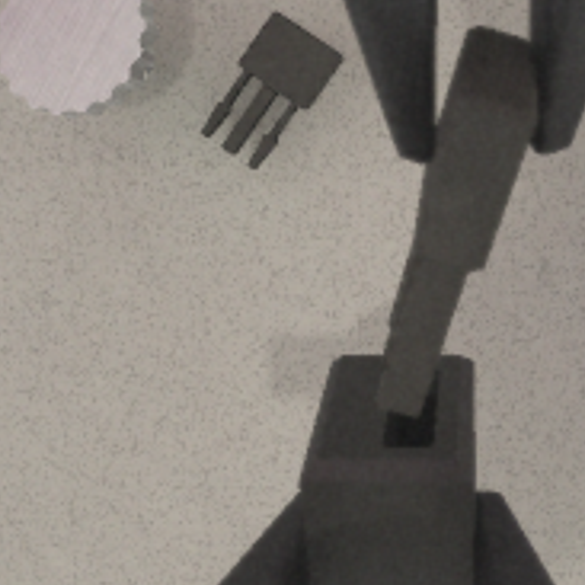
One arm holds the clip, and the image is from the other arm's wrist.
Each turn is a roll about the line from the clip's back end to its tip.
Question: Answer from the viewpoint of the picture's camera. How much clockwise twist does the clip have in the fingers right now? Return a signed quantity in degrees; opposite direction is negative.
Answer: 15
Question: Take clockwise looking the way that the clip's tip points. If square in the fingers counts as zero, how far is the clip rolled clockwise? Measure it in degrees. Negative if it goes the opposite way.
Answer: 15
